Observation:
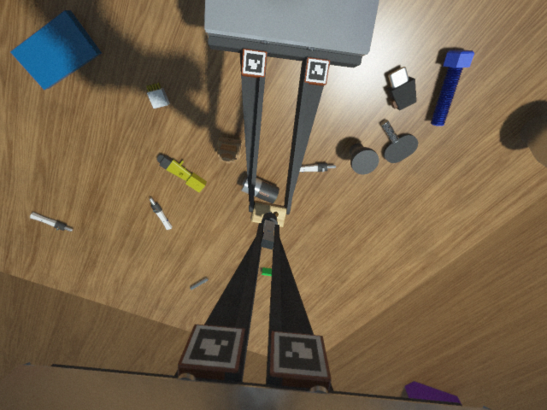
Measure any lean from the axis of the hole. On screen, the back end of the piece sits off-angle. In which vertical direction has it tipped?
Down

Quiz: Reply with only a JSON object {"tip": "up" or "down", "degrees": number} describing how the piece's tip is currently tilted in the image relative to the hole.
{"tip": "up", "degrees": 7.4}

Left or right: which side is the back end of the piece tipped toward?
Left

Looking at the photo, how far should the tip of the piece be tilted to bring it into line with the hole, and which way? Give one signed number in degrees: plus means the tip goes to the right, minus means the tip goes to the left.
-9.0°

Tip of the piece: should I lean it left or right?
Left.

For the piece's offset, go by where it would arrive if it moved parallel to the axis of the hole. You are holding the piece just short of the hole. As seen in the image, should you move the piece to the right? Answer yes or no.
Yes
